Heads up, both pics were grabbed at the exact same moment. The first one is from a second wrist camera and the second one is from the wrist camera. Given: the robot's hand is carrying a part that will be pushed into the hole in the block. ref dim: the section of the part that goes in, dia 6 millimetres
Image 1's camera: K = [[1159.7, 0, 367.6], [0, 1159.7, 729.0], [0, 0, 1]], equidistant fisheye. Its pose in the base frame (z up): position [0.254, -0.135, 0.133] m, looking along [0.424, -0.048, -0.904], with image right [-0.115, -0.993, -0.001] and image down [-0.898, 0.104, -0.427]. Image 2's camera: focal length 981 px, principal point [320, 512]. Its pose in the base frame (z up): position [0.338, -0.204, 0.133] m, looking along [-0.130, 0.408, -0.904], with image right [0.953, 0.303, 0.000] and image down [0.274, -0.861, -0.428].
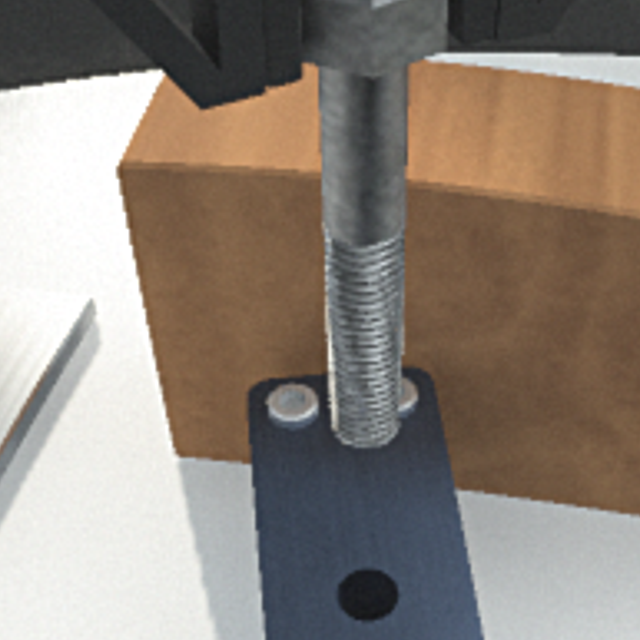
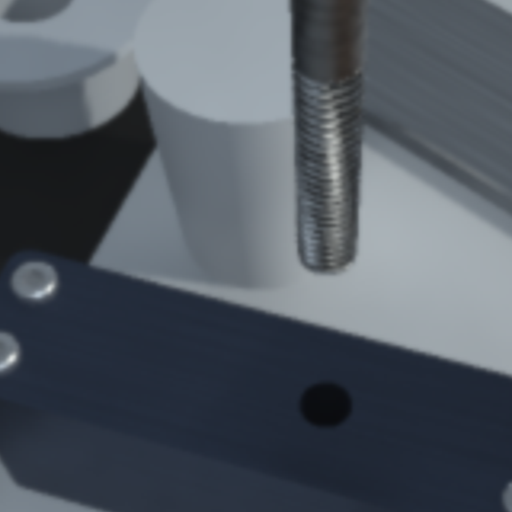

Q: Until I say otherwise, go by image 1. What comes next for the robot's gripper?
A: It's lined up and straight, so push it straight in.
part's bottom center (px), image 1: [365, 423]
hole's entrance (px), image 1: [367, 594]
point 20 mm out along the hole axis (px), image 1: [367, 480]
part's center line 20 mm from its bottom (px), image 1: [364, 250]
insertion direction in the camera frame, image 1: [0.00, 0.43, 0.90]
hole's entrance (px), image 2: [325, 404]
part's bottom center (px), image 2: [327, 253]
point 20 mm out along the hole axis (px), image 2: [326, 306]
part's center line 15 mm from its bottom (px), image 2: [328, 136]
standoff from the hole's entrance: 28.2 mm
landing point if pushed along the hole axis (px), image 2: [325, 403]
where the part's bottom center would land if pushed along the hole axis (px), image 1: [366, 595]
